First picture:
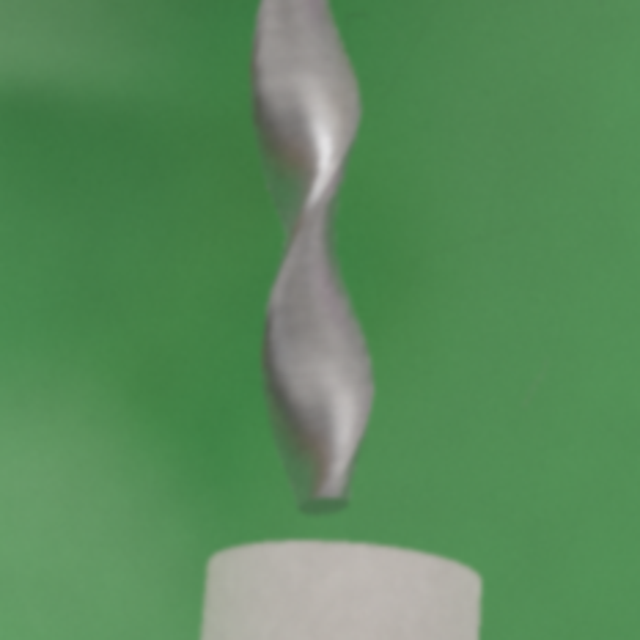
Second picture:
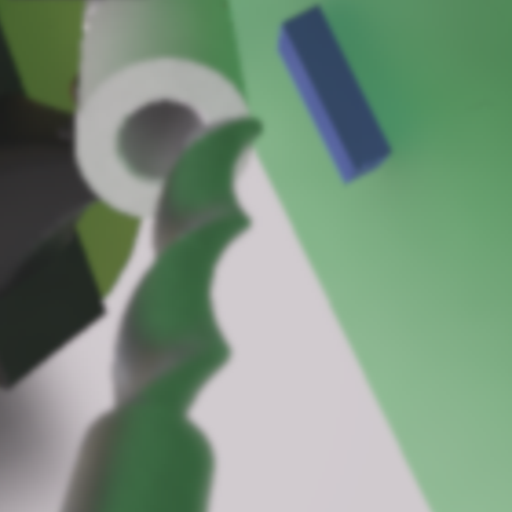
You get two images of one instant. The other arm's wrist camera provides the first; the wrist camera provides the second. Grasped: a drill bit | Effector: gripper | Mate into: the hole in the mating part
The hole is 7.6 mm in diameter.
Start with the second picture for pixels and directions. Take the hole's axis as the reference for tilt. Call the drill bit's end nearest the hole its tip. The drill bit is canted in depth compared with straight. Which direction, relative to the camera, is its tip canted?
Away from the camera
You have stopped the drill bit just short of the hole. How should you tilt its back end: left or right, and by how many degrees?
Right, 8°
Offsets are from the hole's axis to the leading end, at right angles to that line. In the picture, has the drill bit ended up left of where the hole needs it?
No
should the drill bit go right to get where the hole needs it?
no
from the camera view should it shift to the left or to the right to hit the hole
to the left
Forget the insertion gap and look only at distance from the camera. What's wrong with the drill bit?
Too close to the camera.
